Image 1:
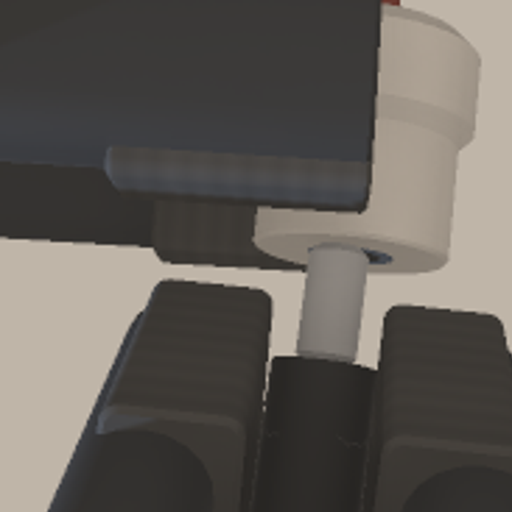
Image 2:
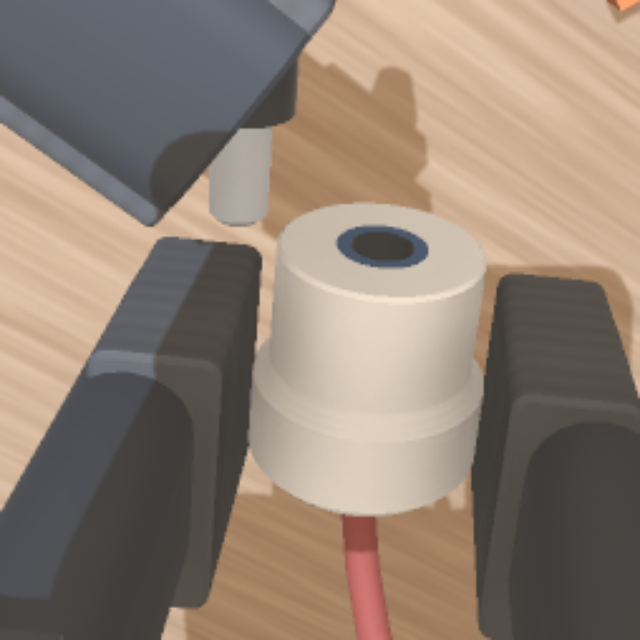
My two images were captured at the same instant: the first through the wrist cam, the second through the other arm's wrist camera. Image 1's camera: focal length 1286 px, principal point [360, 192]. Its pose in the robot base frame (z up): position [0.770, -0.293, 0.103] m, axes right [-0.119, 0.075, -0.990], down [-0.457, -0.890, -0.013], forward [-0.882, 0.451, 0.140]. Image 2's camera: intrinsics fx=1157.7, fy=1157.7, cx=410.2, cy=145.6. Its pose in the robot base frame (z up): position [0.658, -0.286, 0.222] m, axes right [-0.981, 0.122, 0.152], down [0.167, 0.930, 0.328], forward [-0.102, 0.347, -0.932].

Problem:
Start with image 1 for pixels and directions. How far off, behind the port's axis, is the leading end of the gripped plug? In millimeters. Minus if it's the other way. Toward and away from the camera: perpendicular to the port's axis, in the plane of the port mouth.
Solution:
-13.7

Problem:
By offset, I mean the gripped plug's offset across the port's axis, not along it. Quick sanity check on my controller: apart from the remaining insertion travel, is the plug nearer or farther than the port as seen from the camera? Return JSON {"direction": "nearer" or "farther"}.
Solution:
{"direction": "nearer"}
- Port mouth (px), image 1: [350, 255]
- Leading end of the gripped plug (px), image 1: [340, 247]
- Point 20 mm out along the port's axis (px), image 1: [329, 452]
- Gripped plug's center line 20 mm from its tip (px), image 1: [311, 467]
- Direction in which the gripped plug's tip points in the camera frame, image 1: [0.12, -0.96, 0.25]
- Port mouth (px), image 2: [382, 246]
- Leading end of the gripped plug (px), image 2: [238, 217]
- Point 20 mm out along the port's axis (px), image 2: [404, 45]
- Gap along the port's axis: 2.0 mm
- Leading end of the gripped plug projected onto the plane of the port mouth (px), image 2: [237, 236]
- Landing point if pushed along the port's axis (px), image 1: [342, 226]
